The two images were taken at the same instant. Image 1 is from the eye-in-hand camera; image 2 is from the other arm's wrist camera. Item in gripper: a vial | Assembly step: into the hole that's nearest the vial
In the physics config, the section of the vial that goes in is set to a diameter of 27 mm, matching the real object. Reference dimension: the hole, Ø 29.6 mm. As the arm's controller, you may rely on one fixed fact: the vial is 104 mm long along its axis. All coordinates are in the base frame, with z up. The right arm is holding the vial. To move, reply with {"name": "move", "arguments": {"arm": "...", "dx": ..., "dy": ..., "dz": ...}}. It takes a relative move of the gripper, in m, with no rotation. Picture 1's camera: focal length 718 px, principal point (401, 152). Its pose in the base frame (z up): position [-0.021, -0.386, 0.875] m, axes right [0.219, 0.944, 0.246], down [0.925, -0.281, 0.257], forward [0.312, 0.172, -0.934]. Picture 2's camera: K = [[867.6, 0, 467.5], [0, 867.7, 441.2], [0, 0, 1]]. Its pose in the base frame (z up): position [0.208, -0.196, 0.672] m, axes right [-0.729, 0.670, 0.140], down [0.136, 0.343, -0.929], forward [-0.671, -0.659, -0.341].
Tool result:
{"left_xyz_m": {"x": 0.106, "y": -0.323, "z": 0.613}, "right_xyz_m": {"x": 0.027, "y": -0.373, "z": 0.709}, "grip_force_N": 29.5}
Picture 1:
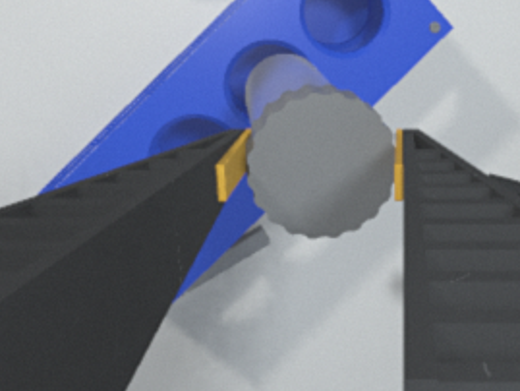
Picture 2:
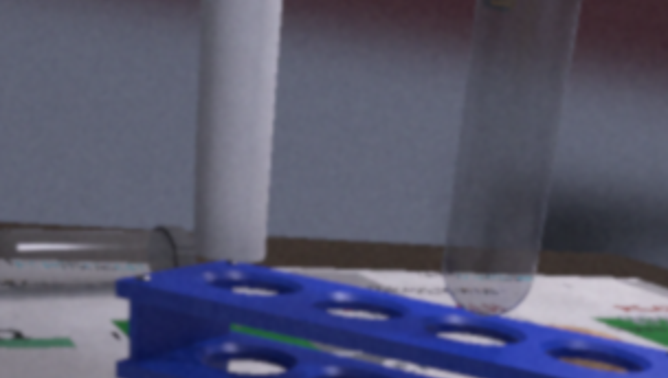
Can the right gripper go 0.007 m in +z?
{"name": "move", "arguments": {"arm": "right", "dx": 0.000, "dy": 0.000, "dz": 0.007}}
